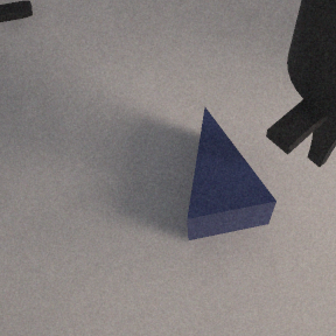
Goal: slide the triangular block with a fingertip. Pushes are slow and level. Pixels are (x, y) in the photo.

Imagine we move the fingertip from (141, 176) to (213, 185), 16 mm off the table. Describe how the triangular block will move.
It slides along with almost no turn.
